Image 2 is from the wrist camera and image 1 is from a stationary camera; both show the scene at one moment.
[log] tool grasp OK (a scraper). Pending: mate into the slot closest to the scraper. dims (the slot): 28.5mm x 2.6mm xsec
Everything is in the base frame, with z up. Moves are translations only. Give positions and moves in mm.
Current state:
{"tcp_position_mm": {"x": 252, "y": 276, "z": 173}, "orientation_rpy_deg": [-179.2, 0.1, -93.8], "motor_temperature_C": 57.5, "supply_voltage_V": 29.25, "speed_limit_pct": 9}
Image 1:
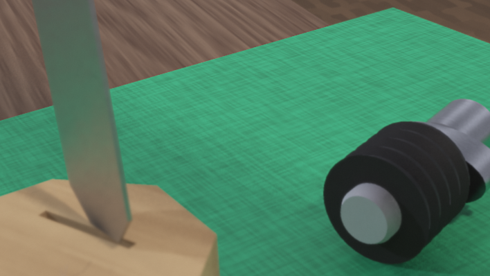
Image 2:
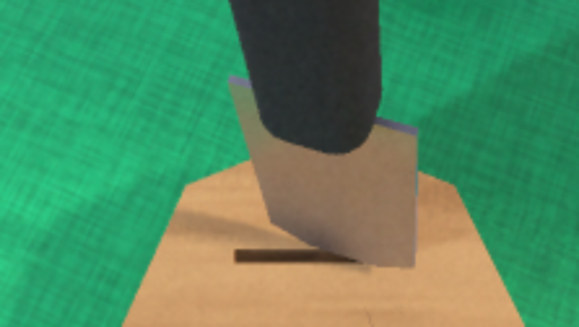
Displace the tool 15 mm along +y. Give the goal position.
{"x": 252, "y": 291, "z": 173}
